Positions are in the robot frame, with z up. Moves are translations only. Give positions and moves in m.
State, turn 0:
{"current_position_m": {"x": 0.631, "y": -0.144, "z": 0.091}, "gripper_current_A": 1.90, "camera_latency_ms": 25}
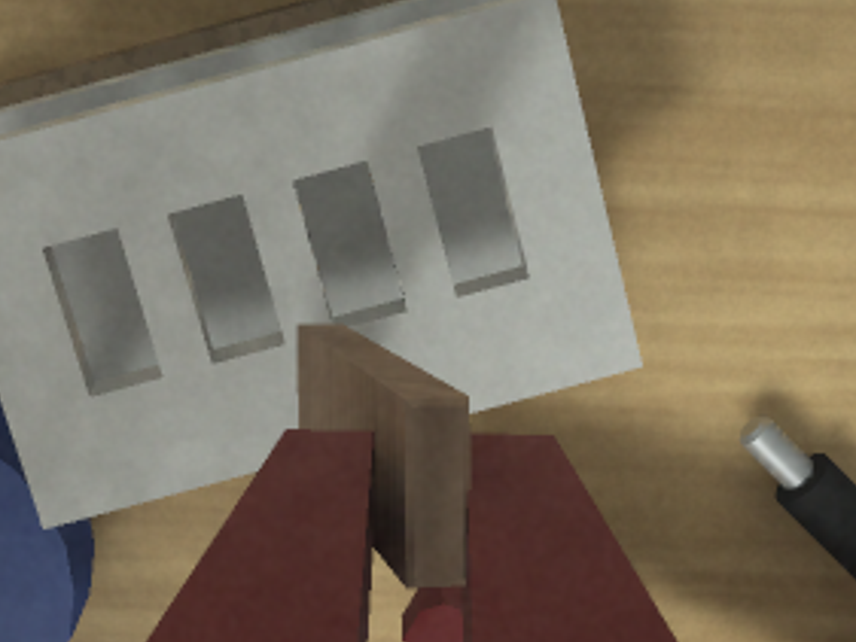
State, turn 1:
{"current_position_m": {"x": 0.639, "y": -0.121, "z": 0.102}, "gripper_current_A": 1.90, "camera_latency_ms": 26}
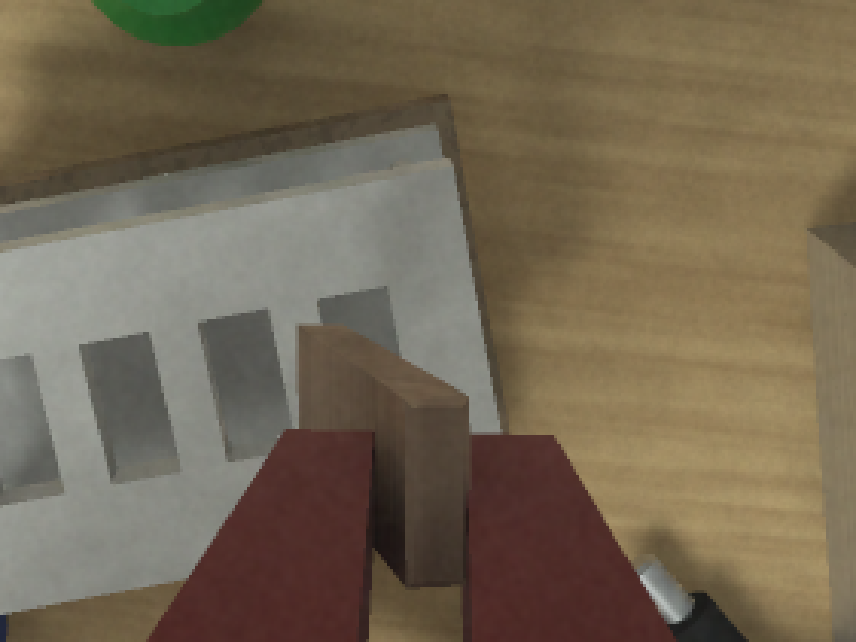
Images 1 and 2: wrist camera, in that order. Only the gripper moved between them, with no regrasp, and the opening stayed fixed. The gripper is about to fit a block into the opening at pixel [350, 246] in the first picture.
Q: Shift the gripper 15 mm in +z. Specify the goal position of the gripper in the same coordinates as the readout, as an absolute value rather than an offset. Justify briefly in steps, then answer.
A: Now at {"x": 0.639, "y": -0.121, "z": 0.102}
Move by {"x": 0.000, "y": 0.000, "z": 0.015}
x: 0.639 + 0.000 = 0.639
y: -0.121 + 0.000 = -0.121
z: 0.102 + 0.015 = 0.117
So: {"x": 0.639, "y": -0.121, "z": 0.117}
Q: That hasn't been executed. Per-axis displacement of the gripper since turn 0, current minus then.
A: {"x": 0.008, "y": 0.023, "z": 0.011}
